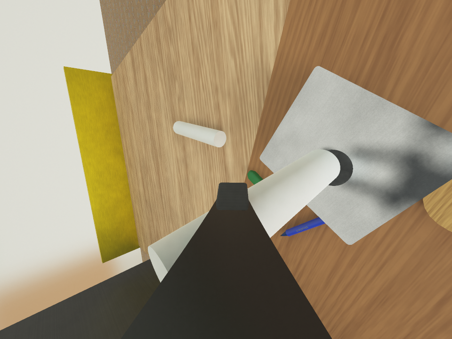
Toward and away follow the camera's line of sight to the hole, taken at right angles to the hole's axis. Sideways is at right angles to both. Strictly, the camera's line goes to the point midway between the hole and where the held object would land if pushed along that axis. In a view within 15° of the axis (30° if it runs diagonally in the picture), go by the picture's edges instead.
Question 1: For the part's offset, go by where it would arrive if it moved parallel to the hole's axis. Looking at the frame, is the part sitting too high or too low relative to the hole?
Too high
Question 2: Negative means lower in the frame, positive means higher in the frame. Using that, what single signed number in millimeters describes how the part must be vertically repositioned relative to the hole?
-4.7 mm
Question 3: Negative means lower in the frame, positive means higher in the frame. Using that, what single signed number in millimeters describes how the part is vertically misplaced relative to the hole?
+4.7 mm
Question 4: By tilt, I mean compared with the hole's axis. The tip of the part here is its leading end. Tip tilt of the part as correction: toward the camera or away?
As correction, the tip should be tilted 7° away from the camera.
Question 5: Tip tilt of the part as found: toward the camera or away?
As found, the tip is tilted 7° toward the camera.
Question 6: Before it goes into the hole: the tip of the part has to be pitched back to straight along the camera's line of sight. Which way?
Away from the lens
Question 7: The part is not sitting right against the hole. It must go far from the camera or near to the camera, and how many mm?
Near to the camera, by 4.4 mm.
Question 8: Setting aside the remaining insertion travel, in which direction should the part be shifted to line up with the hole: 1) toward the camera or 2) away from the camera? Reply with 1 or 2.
1
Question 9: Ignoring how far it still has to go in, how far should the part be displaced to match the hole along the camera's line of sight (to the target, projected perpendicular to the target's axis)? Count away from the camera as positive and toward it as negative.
-4.4 mm
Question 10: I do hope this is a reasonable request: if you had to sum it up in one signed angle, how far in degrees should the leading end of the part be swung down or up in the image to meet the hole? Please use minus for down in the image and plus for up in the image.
-8°
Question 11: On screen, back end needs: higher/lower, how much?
Higher, 8°
